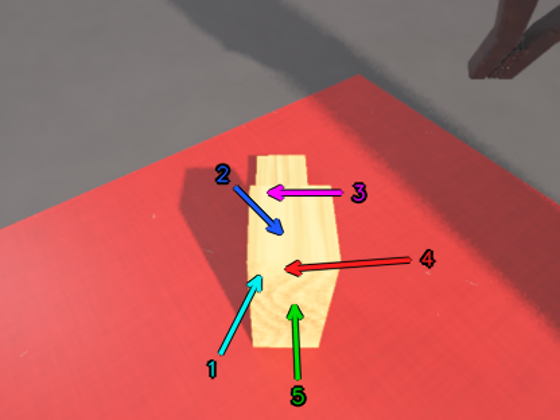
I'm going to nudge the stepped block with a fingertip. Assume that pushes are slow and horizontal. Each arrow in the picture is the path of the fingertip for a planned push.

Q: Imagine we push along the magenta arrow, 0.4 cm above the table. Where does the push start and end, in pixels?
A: From (340, 192) to (270, 192)

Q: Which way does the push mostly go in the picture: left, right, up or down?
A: left

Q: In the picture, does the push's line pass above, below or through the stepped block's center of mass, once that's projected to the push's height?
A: Above it

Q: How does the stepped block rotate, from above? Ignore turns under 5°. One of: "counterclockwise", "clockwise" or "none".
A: counterclockwise
